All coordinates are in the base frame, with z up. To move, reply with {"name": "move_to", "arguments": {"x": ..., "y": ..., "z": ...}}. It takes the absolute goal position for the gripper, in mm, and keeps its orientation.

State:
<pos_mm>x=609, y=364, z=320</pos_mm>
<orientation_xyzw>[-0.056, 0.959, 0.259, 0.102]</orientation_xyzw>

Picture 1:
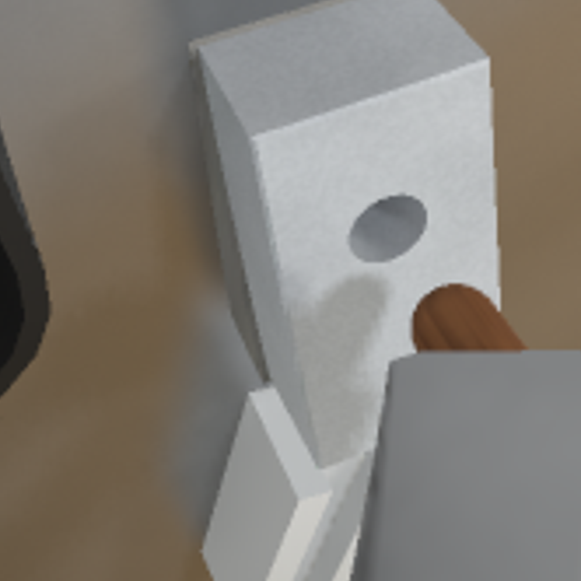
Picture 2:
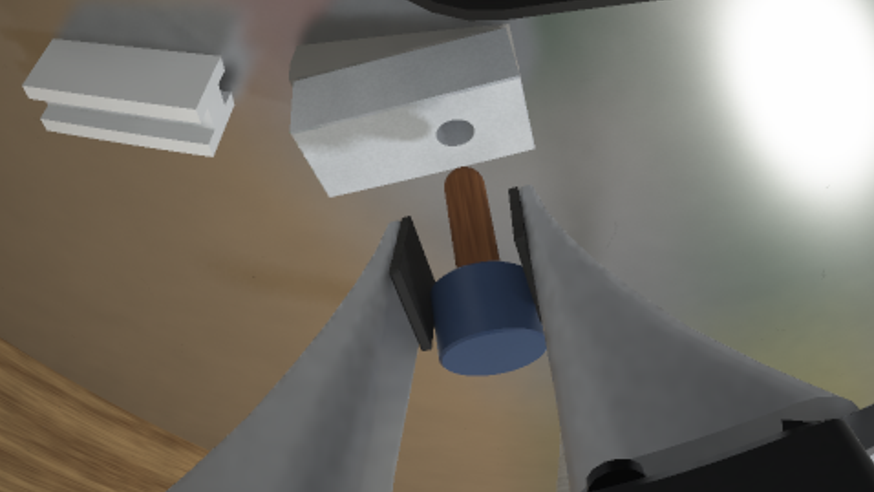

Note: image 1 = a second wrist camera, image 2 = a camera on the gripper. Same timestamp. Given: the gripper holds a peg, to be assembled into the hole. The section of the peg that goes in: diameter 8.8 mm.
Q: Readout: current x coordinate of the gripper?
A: 609 mm
